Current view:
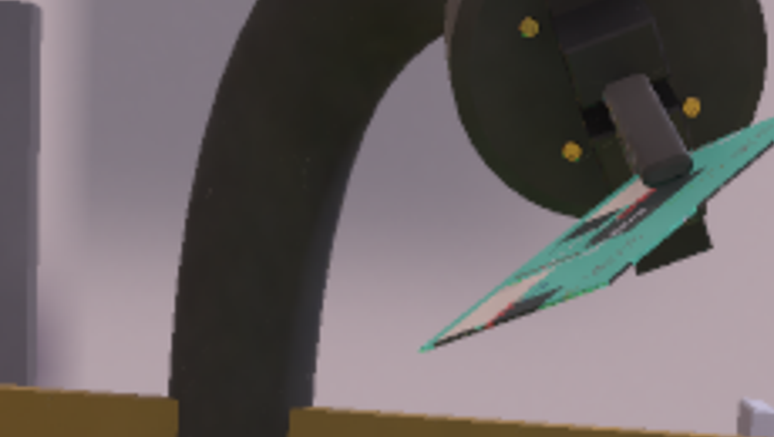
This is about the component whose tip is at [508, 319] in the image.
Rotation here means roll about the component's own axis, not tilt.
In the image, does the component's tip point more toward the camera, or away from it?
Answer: toward

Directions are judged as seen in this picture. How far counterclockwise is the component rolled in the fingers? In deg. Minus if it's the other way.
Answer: 12

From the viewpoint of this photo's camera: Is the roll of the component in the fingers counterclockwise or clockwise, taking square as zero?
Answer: counterclockwise

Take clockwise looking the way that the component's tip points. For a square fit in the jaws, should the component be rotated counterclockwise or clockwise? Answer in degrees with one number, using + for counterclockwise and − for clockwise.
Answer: 12
